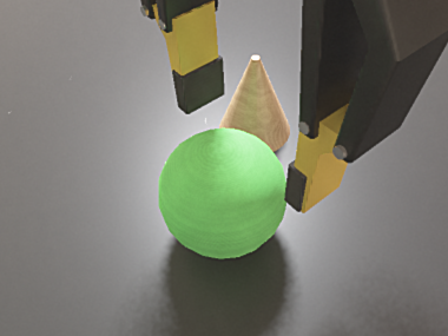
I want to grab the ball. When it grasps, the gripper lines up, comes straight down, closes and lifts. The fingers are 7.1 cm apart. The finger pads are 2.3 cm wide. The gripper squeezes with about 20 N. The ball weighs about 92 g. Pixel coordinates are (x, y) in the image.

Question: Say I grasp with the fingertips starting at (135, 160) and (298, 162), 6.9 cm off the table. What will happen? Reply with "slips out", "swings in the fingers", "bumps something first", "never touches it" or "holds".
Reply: never touches it
